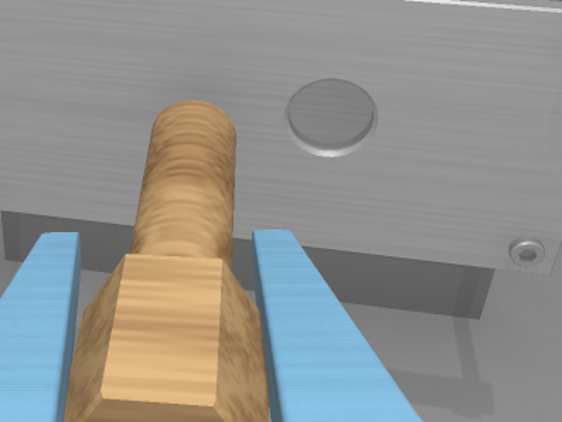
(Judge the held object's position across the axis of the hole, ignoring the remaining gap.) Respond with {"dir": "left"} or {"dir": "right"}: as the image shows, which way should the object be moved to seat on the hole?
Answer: {"dir": "right"}
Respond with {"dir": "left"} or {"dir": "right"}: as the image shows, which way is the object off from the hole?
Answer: {"dir": "left"}
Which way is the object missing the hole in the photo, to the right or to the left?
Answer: It's missing it to the left.
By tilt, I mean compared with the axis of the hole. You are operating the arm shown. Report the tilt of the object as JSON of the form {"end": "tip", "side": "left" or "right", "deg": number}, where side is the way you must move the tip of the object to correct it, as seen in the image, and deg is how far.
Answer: {"end": "tip", "side": "right", "deg": 3}
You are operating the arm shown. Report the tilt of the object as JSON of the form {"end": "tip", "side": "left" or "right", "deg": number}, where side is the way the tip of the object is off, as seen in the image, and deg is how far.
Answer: {"end": "tip", "side": "left", "deg": 3}
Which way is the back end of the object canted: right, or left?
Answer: It's canted right.
